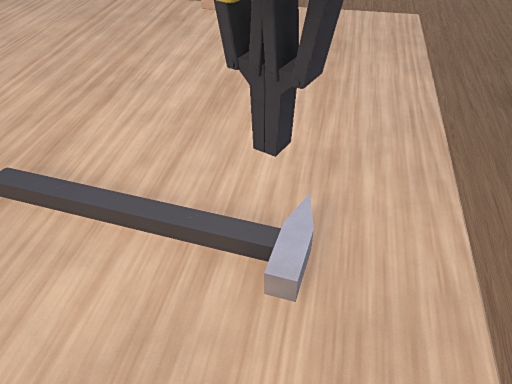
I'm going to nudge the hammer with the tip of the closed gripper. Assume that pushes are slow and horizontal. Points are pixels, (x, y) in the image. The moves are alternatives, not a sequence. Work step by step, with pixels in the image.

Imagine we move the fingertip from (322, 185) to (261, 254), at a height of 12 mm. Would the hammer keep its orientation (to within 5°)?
Center of mass: (264, 243)
Looking along the push, its line passes 5 mm left of the center of mass.
Pushing on the left turns it clockwise.
Answer: No.

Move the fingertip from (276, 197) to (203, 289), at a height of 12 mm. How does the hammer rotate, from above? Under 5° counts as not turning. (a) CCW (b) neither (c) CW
Center of mass: (264, 243)
Looking along the push, its line passes 14 mm right of the center of mass.
Pushing on the right turns it counterclockwise.
Answer: a

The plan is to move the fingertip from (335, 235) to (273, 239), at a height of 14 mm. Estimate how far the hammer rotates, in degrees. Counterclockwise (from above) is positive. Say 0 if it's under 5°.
Center of mass: (264, 243)
Looking along the push, its line passes 1 mm left of the center of mass.
That leaves almost no lever to turn it.
Answer: 0

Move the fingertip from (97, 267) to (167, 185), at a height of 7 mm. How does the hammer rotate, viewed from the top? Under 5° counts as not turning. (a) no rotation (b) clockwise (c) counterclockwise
Center of mass: (264, 243)
Looking along the push, its line passes 100 mm left of the center of mass.
Pushing on the left turns it clockwise.
Answer: b

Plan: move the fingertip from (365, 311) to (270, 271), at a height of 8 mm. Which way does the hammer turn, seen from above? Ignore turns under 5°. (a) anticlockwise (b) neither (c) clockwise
Center of mass: (264, 243)
Looking along the push, its line passes 19 mm left of the center of mass.
Pushing on the left turns it clockwise.
Answer: c

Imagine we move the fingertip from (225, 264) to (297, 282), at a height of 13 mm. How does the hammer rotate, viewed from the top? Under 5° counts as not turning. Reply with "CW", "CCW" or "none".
Center of mass: (264, 243)
Looking along the push, its line passes 29 mm right of the center of mass.
Pushing on the right turns it counterclockwise.
Answer: CCW

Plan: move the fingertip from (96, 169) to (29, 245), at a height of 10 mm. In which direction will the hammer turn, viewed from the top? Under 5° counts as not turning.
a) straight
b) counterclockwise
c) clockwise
Center of mass: (264, 243)
Looking along the push, its line passes 161 mm right of the center of mass.
Pushing on the right turns it counterclockwise.
Answer: b

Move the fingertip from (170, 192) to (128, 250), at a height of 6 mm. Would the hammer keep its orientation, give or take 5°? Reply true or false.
Center of mass: (264, 243)
Looking along the push, its line passes 92 mm right of the center of mass.
Pushing on the right turns it counterclockwise.
Answer: false
